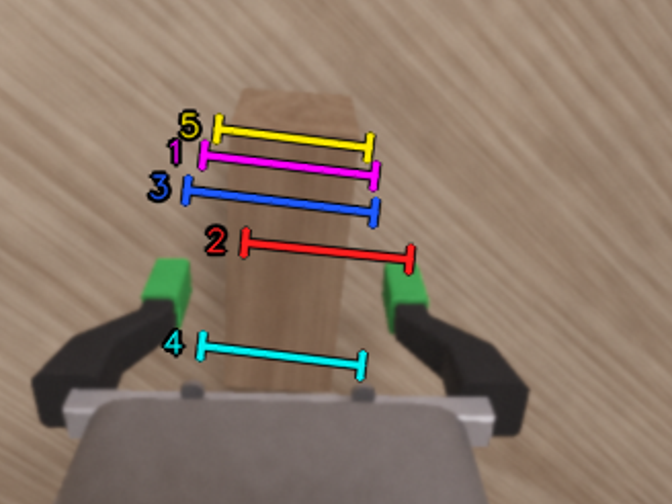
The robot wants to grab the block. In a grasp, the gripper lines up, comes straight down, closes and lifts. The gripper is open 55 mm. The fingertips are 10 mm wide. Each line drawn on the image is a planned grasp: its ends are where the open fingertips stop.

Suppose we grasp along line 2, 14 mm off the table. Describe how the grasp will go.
A finger hits the block on the way in.
